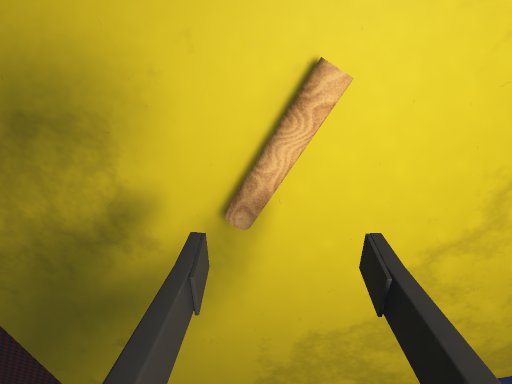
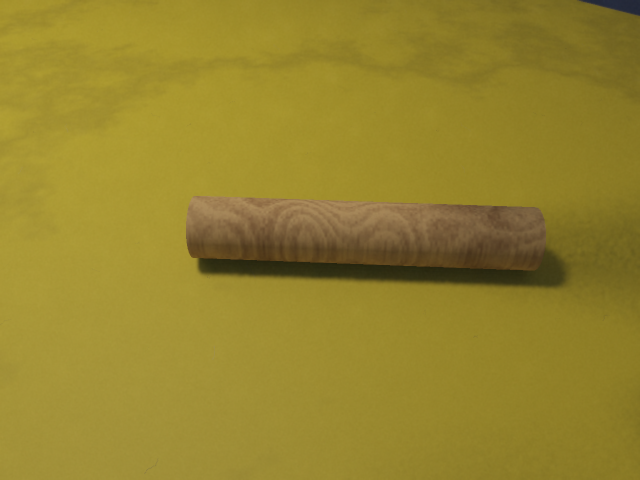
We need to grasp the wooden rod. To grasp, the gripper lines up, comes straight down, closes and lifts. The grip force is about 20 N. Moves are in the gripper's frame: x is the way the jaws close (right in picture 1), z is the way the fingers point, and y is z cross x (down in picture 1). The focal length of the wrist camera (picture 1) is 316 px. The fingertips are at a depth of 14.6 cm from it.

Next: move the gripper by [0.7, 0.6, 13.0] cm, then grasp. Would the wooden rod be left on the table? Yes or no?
Yes

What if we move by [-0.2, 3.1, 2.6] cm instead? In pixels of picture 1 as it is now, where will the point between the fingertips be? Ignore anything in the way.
[277, 263]

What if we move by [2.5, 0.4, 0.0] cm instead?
[337, 258]
